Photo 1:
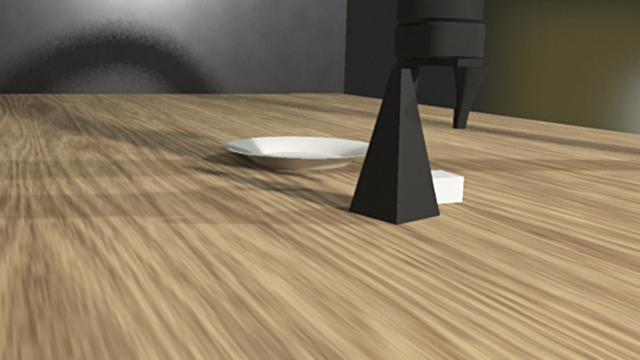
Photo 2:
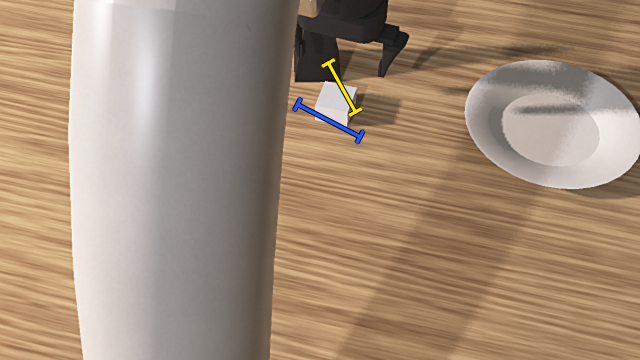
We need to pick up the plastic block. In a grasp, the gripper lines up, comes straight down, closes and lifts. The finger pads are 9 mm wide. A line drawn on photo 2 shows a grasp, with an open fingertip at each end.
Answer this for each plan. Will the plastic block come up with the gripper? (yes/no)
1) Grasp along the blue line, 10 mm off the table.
no
